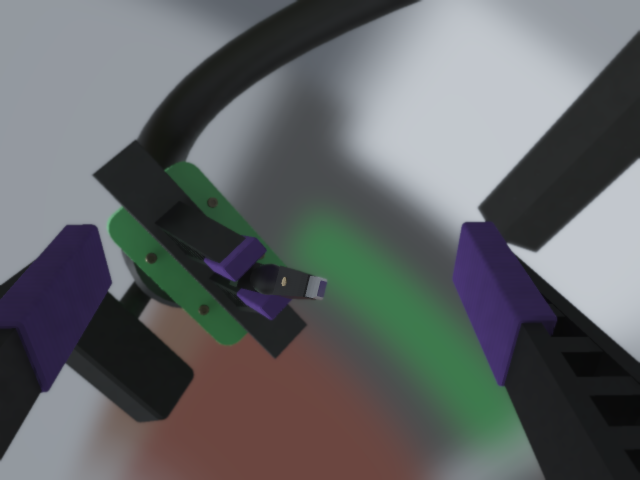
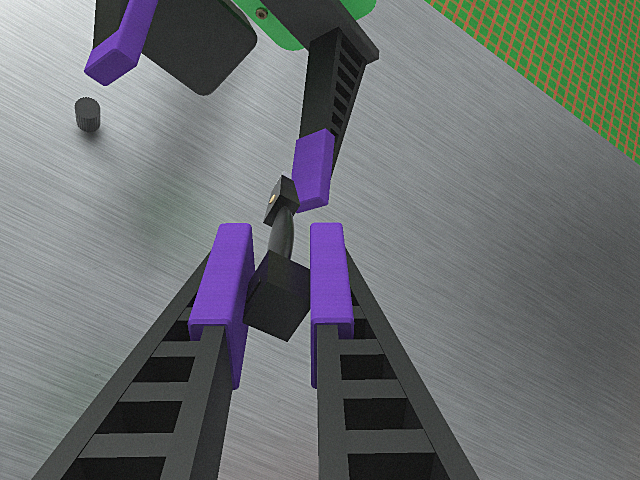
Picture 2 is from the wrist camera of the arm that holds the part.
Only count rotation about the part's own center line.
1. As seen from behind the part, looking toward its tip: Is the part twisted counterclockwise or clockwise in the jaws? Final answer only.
clockwise

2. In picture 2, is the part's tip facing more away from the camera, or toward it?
away

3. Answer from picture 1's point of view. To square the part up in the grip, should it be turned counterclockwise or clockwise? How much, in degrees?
clockwise, 31°
